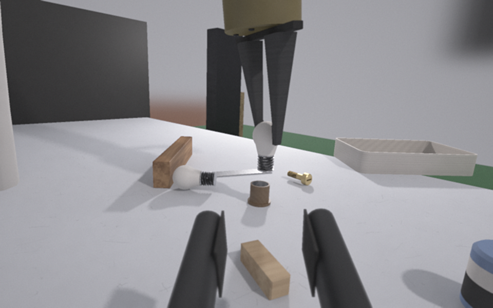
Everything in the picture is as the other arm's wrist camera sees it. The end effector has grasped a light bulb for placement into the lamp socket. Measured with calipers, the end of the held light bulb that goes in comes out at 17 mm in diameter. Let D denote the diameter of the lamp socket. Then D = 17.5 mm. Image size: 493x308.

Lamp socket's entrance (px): (260, 183)
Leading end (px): (265, 170)
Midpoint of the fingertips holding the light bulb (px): (268, 141)
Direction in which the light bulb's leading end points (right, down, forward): [-0.03, 0.96, 0.26]
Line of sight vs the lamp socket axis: 70°
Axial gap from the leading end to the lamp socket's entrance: 17.0 mm
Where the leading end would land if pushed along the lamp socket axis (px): (264, 186)
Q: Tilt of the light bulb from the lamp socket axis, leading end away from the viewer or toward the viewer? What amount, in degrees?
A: Away, 2°
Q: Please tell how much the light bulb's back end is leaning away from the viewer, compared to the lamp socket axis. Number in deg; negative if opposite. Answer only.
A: -2
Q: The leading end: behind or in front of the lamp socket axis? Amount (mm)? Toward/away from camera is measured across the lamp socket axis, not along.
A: Unclear from this view: somewhere between 11.0 mm in front and 2.0 mm behind. A closer look or another angle would help.
